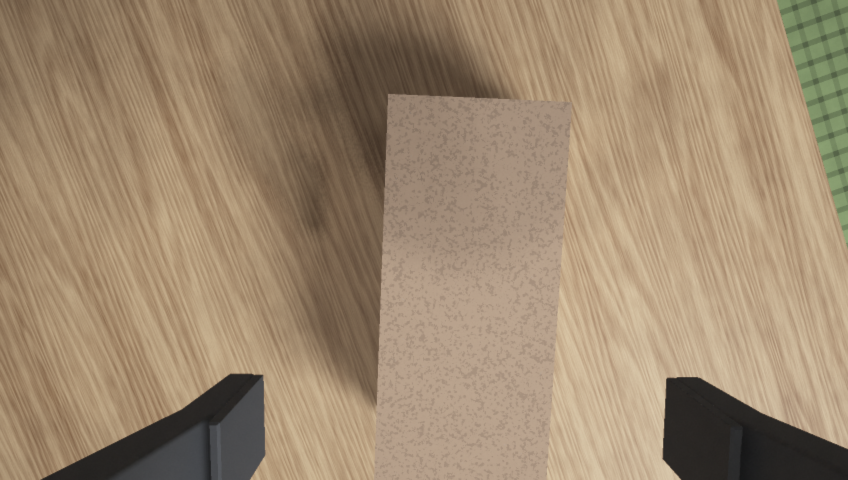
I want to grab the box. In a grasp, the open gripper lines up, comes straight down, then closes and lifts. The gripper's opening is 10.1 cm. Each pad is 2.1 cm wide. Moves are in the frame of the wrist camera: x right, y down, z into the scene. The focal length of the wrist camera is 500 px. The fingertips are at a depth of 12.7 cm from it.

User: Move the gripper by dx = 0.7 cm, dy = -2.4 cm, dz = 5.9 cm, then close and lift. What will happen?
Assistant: The fingers miss it, and close on air.

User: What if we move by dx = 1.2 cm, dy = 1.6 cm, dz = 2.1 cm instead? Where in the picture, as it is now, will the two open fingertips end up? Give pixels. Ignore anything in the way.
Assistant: (329, 442) and (671, 445)
